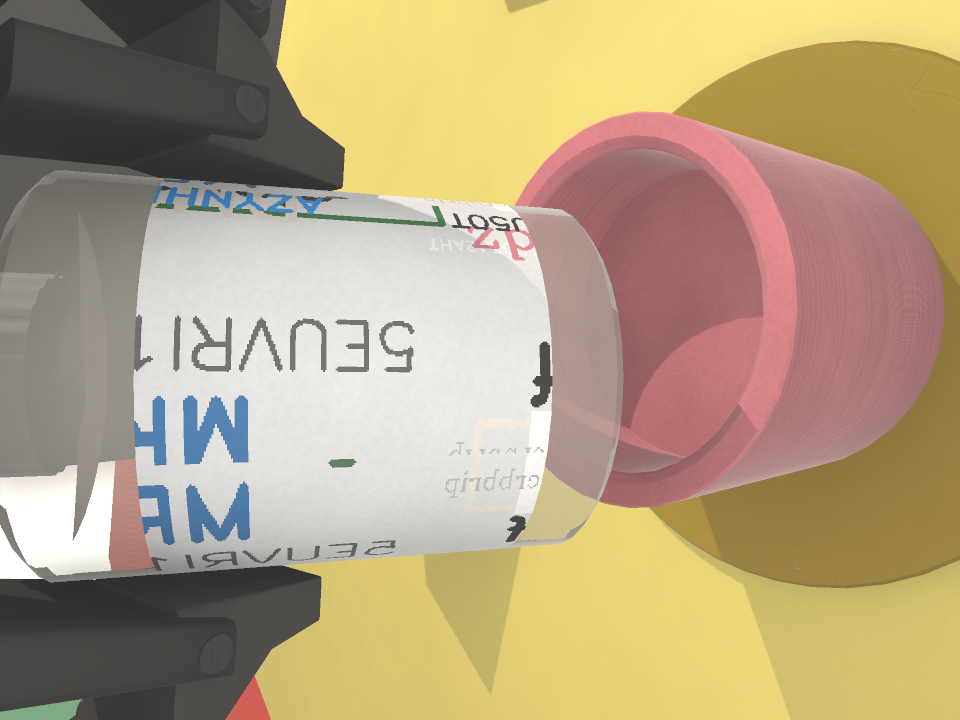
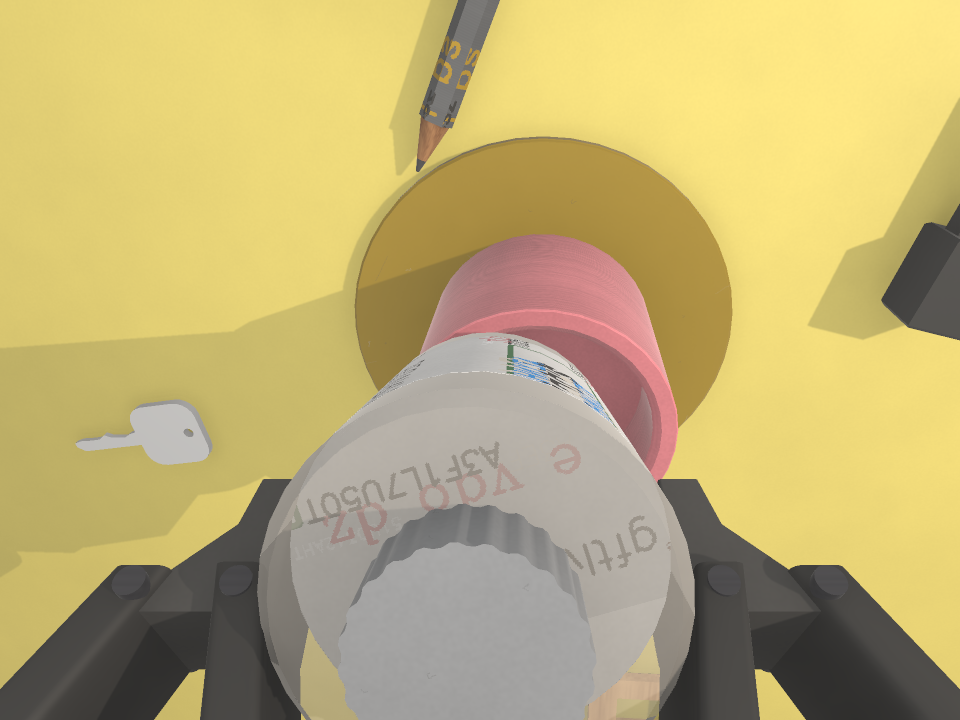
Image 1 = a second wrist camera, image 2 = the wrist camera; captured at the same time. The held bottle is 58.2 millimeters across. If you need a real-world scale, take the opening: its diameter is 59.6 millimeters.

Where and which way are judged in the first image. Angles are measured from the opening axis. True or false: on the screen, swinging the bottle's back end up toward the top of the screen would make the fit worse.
True
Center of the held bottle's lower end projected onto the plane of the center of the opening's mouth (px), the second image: (494, 423)
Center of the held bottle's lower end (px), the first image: (549, 375)
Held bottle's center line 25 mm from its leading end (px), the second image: (486, 483)
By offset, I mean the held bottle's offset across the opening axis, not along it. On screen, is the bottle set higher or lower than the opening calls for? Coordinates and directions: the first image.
lower
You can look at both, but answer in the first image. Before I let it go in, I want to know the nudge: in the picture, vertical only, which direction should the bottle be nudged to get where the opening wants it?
Up
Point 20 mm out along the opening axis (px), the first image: (524, 311)
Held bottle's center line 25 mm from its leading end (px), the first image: (411, 375)
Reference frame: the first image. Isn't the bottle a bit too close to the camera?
No
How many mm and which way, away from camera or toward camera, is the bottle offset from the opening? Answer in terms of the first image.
3.0 mm away from the camera.
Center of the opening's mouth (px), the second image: (536, 435)
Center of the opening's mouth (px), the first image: (606, 313)
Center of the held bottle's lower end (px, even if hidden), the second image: (490, 450)
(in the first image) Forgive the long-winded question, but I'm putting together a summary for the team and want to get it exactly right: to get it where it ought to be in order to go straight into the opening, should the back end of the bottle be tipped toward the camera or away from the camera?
Toward
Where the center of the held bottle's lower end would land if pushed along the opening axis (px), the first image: (595, 372)
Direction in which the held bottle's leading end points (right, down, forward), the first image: [0.96, 0.01, 0.28]
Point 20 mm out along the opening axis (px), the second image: (534, 484)
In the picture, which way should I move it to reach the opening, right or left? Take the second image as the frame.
right
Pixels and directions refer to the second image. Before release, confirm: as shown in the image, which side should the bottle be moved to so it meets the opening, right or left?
Right
